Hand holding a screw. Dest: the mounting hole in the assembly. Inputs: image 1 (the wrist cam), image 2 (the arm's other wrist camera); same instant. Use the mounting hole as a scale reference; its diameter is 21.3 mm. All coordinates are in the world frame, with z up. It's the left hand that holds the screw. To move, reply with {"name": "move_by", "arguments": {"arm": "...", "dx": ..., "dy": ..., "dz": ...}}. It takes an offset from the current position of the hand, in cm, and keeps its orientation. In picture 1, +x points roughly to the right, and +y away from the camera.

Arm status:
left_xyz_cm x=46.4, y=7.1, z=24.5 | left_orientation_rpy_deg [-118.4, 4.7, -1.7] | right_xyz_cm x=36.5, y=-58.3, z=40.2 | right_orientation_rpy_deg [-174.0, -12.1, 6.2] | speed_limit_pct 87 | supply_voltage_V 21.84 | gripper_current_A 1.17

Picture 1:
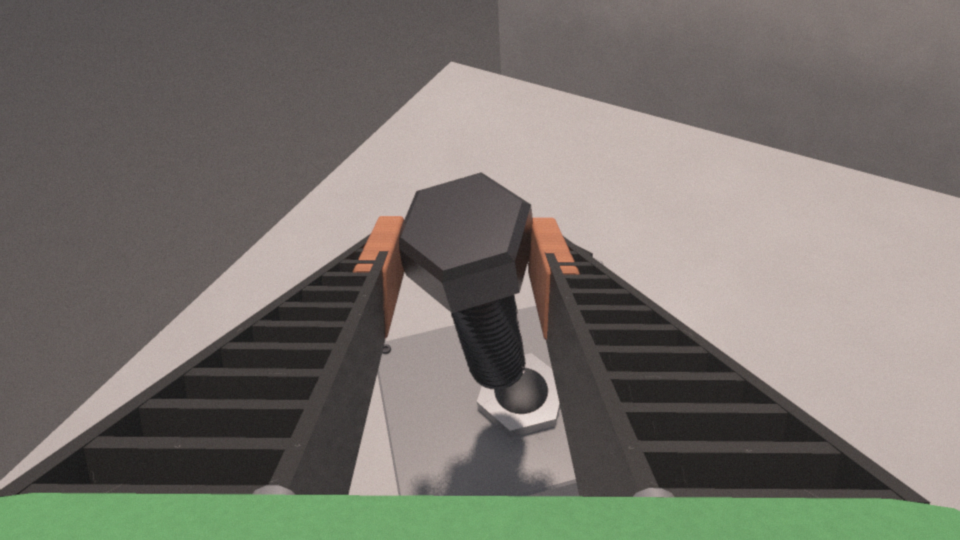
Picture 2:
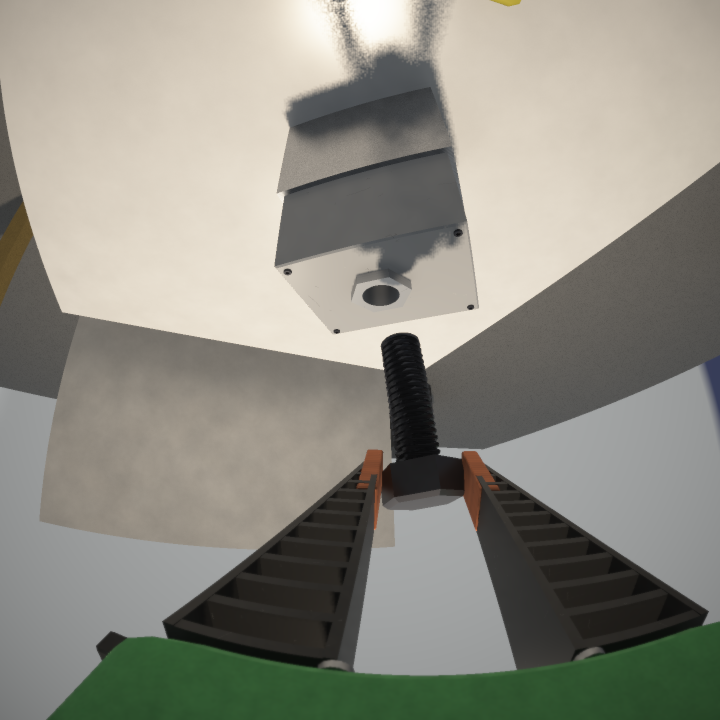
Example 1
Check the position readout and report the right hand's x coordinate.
36.5 cm

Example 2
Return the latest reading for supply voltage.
21.84 V

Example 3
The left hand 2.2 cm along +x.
{"name": "move_by", "arguments": {"arm": "left", "dx": 2.2, "dy": 0.0, "dz": 0.0}}
